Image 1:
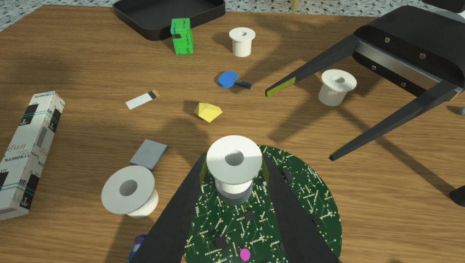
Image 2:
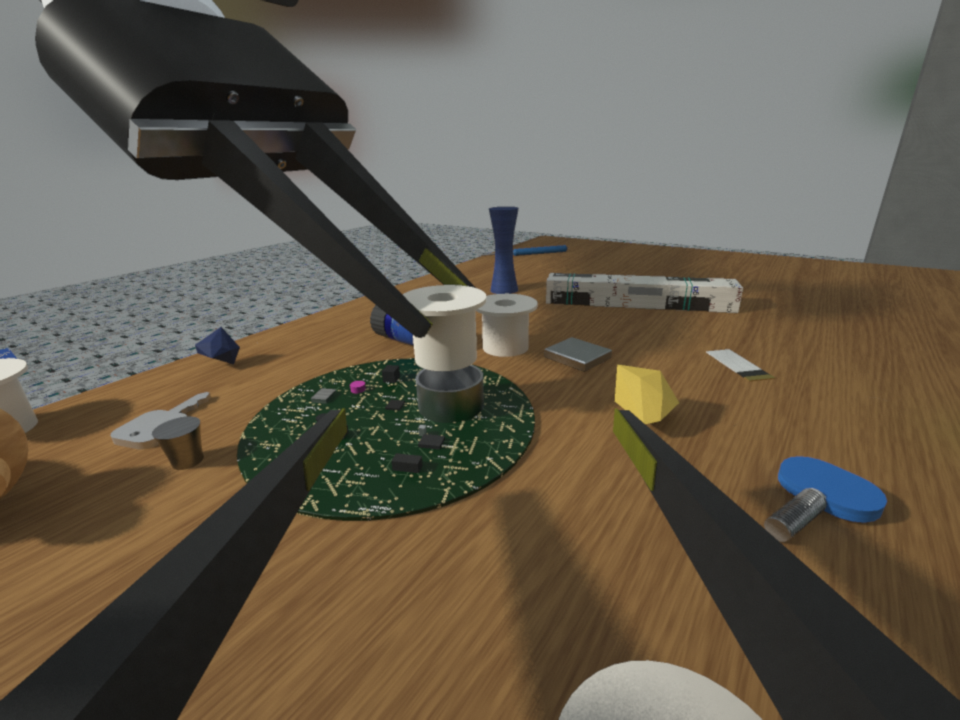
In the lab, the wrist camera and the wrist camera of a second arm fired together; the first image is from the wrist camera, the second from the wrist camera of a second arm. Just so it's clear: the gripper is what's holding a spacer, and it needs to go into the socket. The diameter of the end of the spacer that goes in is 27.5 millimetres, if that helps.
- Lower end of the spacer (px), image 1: [234, 176]
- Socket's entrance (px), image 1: [234, 180]
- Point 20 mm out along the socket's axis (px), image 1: [234, 168]
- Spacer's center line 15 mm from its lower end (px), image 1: [234, 167]
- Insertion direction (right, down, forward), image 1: [0.00, 0.62, 0.79]
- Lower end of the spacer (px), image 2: [446, 357]
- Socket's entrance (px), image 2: [449, 376]
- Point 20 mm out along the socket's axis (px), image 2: [447, 335]
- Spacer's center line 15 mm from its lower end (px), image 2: [444, 326]
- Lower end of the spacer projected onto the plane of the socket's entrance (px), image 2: [447, 375]
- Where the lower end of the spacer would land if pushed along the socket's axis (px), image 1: [234, 181]
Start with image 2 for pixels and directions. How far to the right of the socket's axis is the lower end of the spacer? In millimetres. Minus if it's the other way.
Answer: -1.0
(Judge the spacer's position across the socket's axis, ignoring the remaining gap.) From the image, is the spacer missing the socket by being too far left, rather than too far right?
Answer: Yes
